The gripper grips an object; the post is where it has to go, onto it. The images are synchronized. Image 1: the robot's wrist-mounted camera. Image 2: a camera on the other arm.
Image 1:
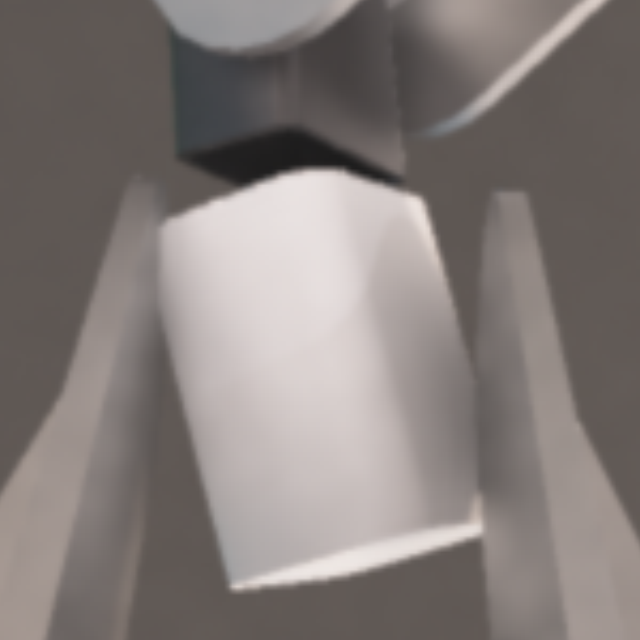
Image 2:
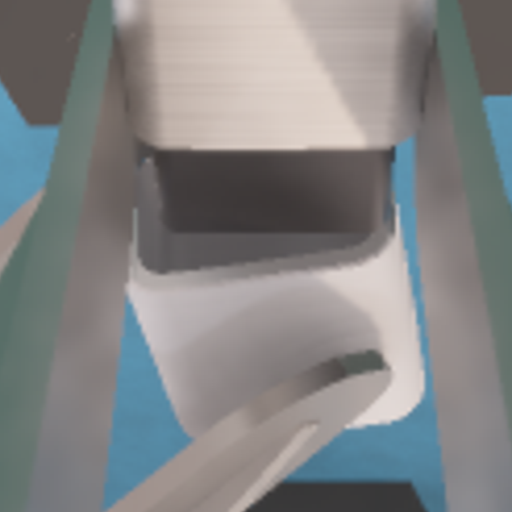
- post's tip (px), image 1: (293, 169)
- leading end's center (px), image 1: (286, 219)
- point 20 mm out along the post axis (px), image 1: (311, 403)
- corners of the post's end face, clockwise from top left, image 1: (166, 155), (293, 119), (412, 181), (293, 212)
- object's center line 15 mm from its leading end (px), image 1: (334, 394)
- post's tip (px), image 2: (274, 172)
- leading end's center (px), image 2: (252, 200)
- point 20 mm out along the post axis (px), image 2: (273, 274)
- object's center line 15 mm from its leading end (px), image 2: (277, 290)
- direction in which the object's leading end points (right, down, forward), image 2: [-0.15, -0.73, -0.67]
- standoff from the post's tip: 4.9 mm
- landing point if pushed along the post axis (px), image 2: (251, 173)
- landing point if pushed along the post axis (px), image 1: (282, 163)
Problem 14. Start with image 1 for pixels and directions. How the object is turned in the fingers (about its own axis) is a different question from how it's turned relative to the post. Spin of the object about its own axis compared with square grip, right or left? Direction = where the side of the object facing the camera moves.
left
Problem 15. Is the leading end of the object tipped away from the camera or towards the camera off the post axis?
towards
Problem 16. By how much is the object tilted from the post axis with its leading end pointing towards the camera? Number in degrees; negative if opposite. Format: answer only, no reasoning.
+4
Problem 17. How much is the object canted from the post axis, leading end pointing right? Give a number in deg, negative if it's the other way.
-11
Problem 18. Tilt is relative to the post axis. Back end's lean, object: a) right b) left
a
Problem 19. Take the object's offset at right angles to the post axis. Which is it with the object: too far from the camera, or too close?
Too close to the camera, 1.7 mm.
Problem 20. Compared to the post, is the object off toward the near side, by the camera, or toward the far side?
Toward the near side, 1.7 mm.
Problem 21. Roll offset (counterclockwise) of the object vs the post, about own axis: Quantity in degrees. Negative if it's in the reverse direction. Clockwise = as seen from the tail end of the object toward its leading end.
-4
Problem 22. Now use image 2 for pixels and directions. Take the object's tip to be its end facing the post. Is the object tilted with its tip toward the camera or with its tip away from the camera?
It's tilted 7° with its tip away from the camera.
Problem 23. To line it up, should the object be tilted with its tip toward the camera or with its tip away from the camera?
Tilt it 7° with its tip toward the camera.
